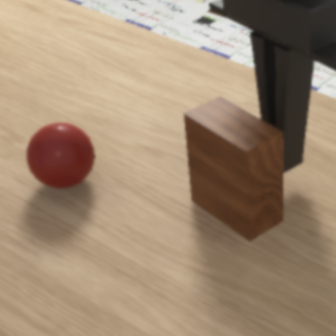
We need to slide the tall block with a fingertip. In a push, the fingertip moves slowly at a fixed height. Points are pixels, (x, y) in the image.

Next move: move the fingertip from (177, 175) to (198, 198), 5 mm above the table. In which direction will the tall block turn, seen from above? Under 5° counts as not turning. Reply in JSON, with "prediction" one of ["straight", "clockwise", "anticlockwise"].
{"prediction": "anticlockwise"}
